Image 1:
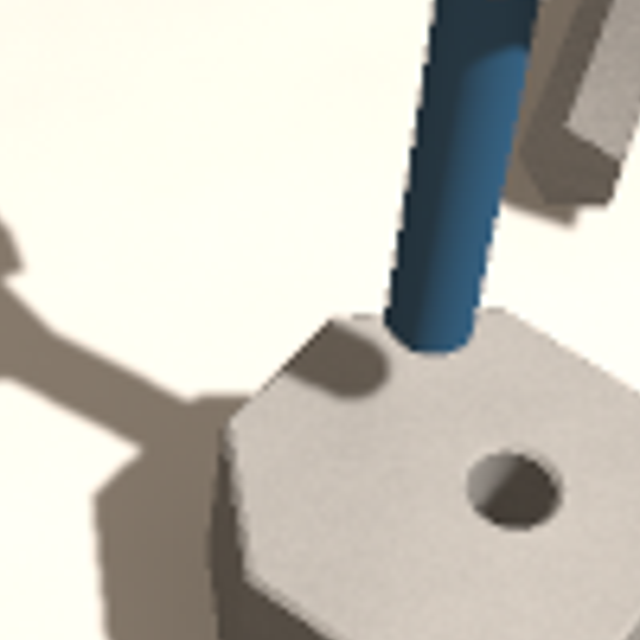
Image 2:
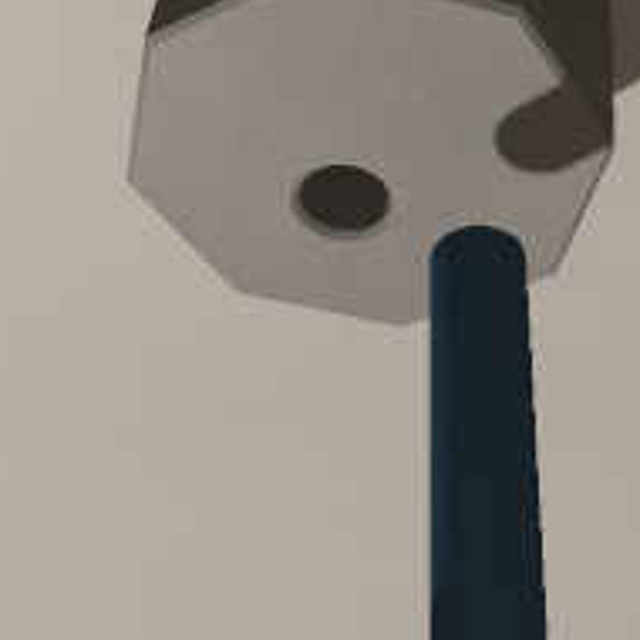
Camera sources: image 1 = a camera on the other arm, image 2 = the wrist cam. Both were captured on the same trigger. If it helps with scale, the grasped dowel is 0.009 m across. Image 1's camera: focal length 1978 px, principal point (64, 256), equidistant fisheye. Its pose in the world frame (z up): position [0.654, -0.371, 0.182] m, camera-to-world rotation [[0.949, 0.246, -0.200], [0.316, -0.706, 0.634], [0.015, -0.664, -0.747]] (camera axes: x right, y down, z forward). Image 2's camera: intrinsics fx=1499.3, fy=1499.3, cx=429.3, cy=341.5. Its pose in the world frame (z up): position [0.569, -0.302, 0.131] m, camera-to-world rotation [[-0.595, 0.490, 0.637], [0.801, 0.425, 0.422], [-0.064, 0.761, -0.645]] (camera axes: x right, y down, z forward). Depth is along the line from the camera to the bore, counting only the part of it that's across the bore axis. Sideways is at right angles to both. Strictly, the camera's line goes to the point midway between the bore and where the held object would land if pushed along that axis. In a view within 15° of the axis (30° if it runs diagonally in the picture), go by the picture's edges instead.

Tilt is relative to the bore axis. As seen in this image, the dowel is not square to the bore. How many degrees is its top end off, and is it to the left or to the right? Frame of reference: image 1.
2 degrees, to the left

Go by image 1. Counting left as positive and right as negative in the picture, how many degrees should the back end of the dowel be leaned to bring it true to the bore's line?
-2°

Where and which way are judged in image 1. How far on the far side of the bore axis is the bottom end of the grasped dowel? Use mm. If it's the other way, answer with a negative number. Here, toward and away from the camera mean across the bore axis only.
7.9

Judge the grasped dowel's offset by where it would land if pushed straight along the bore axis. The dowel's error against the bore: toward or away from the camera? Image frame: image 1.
Away

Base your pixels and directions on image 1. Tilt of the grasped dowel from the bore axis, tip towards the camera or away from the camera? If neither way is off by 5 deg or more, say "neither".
neither

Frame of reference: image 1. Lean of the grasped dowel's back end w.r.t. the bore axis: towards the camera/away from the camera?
Away

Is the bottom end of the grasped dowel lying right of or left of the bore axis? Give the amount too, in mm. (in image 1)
12.4 mm left

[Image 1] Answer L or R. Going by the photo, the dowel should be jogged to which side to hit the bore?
R
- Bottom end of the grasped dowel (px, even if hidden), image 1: (428, 327)
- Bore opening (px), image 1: (512, 485)
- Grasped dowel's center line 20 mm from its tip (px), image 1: (455, 177)
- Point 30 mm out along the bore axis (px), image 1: (575, 289)
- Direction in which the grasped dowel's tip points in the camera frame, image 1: [0.00, 0.71, 0.70]
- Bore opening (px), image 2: (344, 203)
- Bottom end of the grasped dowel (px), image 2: (477, 253)
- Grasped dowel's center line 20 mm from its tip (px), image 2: (482, 424)
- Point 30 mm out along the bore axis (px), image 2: (309, 442)
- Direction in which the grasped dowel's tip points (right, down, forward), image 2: [0.00, -0.77, 0.64]
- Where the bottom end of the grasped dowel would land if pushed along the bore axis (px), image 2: (482, 174)
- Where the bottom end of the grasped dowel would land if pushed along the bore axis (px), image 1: (412, 393)

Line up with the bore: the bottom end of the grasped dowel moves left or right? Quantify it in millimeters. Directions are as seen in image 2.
13.4 mm left

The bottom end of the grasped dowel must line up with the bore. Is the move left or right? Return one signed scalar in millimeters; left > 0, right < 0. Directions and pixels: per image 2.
13.4
